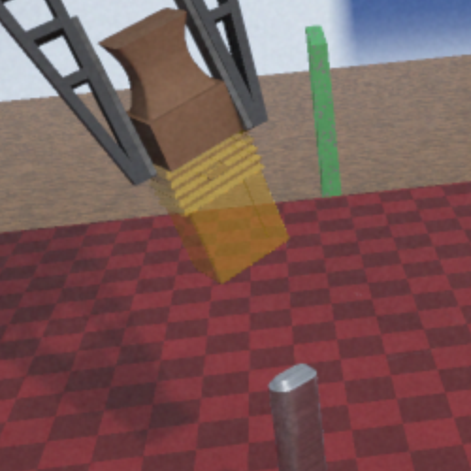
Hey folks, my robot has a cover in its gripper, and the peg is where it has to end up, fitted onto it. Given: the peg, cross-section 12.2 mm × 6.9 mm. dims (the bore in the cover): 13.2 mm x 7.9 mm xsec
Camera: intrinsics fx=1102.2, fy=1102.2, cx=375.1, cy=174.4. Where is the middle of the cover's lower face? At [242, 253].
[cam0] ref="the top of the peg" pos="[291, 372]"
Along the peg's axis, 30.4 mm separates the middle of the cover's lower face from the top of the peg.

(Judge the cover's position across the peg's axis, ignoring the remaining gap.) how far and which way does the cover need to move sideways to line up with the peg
7.5 mm right

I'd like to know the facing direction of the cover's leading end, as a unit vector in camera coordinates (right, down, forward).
[0.30, 0.84, 0.45]

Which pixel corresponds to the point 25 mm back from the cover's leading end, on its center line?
[197, 153]

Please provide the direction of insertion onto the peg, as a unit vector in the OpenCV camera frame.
[0.08, 0.95, 0.31]

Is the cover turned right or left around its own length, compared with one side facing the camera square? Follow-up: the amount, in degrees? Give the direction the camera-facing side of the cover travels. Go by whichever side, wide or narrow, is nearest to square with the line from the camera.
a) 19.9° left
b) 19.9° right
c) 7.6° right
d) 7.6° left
b

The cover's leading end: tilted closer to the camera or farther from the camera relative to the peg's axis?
Farther

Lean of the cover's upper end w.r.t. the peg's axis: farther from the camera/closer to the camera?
Closer

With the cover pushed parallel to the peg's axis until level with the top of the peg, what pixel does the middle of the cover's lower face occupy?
[258, 382]

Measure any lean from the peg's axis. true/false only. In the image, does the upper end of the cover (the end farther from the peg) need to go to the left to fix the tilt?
false

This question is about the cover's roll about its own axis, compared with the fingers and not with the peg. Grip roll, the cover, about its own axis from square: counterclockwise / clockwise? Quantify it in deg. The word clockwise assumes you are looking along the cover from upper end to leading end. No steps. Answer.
12.3° counterclockwise

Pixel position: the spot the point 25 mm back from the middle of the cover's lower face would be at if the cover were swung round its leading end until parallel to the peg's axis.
[228, 140]

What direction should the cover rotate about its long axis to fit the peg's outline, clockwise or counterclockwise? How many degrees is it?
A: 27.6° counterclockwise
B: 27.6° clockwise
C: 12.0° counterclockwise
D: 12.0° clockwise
C

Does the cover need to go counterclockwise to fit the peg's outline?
Yes
